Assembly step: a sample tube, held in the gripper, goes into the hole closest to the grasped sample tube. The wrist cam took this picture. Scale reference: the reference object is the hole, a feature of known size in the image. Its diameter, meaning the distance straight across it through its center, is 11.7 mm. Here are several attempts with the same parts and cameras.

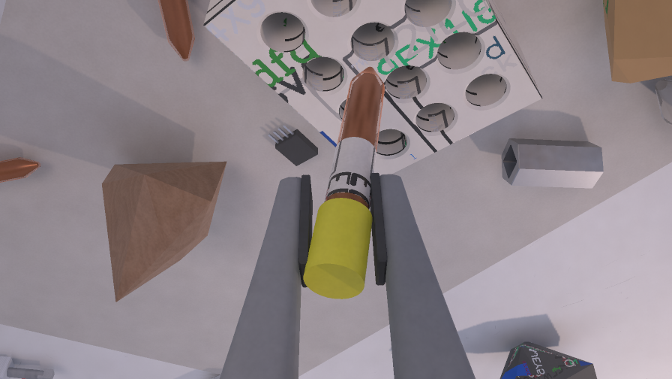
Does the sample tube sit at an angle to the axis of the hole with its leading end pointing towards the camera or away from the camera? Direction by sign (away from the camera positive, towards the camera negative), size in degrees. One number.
4

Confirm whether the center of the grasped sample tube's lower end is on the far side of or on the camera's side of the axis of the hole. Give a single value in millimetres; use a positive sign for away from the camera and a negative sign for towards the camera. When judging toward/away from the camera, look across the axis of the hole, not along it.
-1.2

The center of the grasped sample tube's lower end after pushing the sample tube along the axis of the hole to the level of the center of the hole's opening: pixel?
(367, 41)

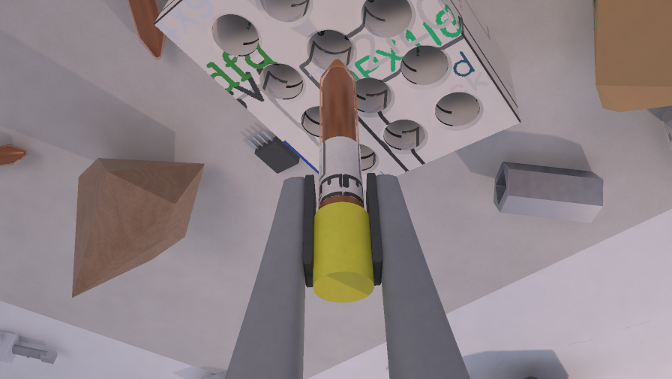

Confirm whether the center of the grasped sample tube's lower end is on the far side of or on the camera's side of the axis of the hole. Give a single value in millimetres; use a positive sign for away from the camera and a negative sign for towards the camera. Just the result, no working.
0.2

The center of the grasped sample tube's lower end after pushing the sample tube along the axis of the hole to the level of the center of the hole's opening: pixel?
(338, 55)

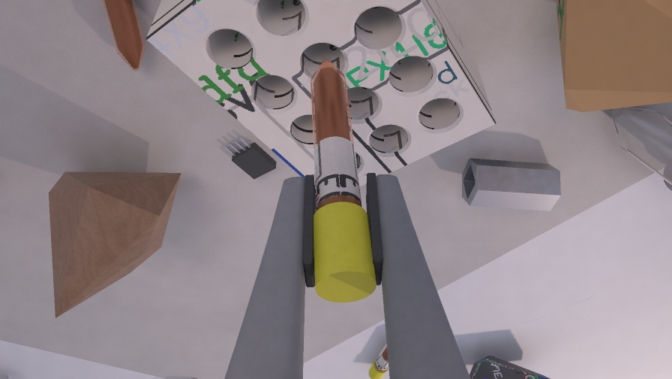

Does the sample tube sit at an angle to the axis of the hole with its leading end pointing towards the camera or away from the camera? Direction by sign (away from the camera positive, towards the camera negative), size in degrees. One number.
0

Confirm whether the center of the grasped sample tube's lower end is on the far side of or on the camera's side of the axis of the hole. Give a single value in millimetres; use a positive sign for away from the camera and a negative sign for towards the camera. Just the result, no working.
-4.4

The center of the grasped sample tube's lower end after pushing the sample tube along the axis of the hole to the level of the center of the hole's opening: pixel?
(326, 49)

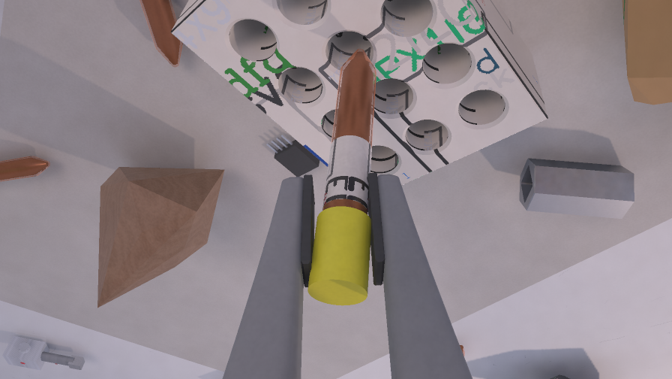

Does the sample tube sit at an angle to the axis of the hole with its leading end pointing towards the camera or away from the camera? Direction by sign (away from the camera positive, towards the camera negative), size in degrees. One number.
-5

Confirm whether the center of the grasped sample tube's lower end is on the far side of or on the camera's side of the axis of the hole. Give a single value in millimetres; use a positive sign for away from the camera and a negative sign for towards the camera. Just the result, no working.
-1.7

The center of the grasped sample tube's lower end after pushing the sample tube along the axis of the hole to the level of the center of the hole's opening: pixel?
(360, 50)

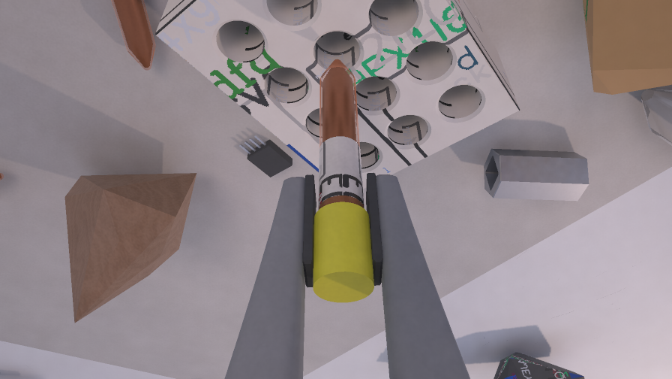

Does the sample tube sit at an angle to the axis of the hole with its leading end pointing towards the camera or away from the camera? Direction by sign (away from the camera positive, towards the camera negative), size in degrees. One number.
0

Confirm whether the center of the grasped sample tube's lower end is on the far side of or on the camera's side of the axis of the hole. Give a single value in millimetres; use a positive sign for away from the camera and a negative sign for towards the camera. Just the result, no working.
0.0

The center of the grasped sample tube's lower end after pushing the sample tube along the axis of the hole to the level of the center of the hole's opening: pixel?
(336, 54)
